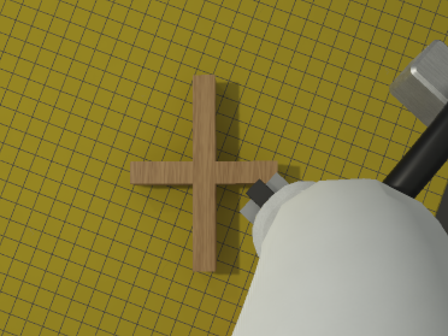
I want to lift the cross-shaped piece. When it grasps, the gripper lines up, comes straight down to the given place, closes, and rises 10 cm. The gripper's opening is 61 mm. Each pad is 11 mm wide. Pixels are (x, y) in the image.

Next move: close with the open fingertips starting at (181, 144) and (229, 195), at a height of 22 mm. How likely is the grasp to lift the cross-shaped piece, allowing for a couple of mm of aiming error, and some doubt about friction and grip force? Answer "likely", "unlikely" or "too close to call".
likely
